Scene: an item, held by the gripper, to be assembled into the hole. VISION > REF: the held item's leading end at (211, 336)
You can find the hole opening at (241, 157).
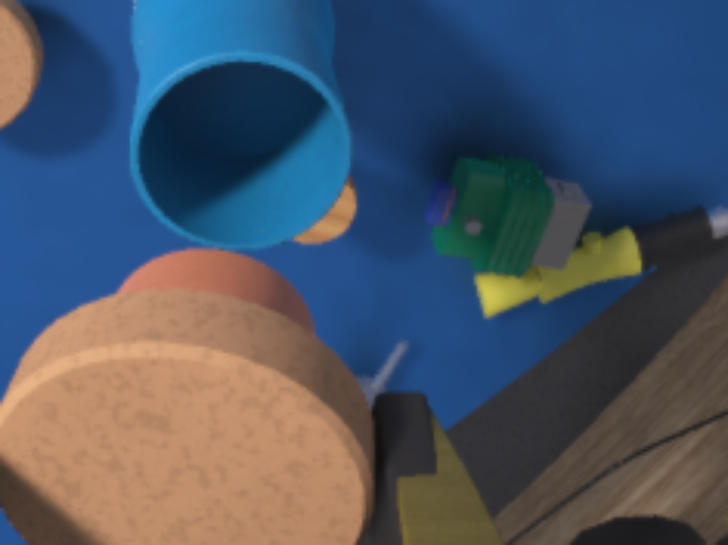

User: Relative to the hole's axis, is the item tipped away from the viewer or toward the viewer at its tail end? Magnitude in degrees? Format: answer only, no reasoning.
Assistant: 1° toward

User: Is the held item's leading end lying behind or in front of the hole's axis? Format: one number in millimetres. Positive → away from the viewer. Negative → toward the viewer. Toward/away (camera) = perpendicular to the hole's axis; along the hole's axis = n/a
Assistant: +12.2

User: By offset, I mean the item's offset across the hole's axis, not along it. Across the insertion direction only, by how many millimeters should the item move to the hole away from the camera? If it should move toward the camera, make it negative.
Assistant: -12.2 mm

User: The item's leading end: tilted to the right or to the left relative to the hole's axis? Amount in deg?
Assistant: 7° right

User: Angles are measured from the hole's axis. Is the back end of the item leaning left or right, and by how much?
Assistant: Left, 7°
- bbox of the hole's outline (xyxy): [138, 61, 343, 244]
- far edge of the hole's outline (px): (243, 244)
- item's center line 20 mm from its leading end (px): (188, 437)
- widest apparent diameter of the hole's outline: 206 px
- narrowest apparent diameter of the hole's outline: 182 px
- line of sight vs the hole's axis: 28°
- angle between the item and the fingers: 12°
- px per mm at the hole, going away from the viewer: 5.9
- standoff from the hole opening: 27.6 mm
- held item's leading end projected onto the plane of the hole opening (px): (211, 227)
